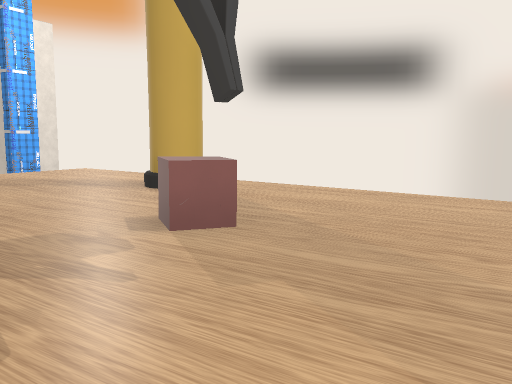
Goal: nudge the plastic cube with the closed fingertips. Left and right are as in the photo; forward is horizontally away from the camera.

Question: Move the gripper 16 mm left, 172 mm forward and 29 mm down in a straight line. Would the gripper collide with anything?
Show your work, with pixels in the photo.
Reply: Path of the gripper's tip: [228, 96] to [222, 145]
Height above the table: 91 mm to 63 mm
Nothing is in the way.
Answer: No
